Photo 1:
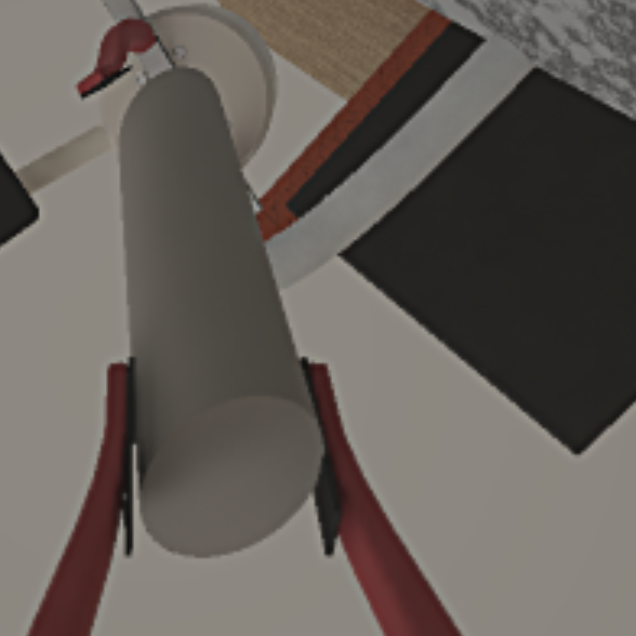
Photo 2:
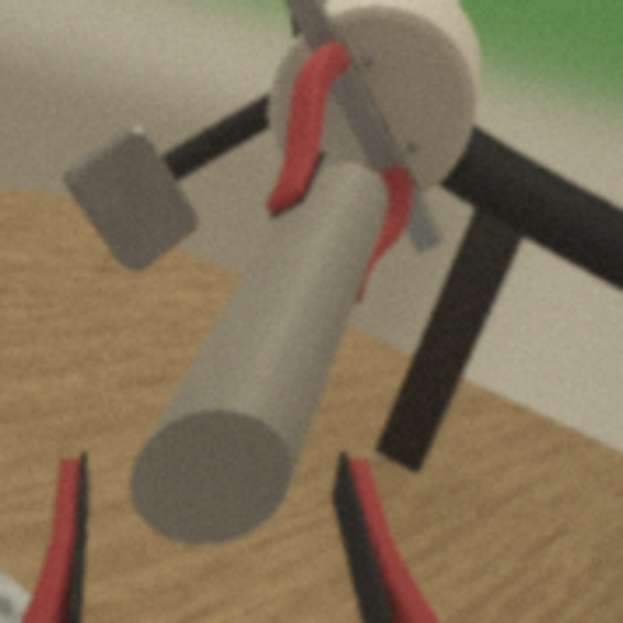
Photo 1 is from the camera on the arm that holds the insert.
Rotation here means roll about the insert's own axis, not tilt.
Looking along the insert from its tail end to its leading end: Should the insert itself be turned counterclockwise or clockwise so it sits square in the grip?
Counterclockwise

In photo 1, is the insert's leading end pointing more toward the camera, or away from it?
Away

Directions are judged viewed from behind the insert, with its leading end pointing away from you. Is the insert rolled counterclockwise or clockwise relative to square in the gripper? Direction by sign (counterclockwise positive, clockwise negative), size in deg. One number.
-20

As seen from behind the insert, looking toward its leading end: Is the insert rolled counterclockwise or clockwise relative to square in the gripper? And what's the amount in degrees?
Clockwise, 20°
